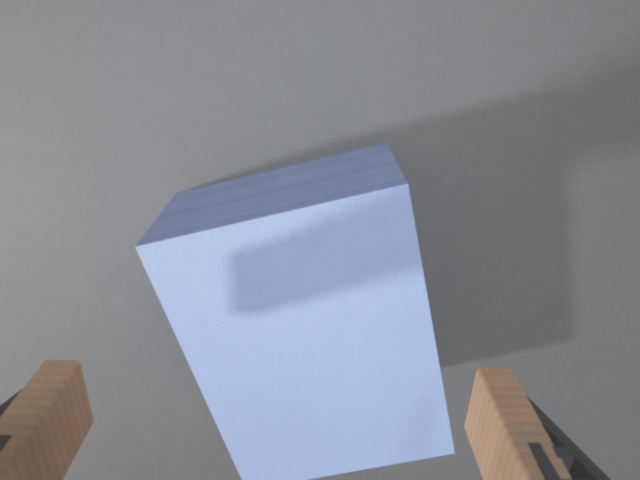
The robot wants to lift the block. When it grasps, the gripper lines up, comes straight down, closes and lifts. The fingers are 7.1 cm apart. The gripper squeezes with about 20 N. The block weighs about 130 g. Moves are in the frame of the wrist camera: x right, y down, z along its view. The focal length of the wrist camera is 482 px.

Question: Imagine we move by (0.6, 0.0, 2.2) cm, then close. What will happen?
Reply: The fingers miss it, and close on air.

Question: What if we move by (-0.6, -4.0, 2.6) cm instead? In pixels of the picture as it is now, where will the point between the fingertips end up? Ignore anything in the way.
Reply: (265, 195)

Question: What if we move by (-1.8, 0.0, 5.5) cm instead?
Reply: (237, 336)
